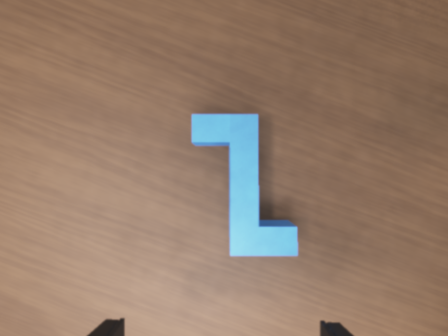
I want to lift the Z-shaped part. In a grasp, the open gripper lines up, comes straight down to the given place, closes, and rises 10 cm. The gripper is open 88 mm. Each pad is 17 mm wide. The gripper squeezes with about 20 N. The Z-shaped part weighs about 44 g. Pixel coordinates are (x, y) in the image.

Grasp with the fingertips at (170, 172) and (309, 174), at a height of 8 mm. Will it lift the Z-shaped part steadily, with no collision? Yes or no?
Yes
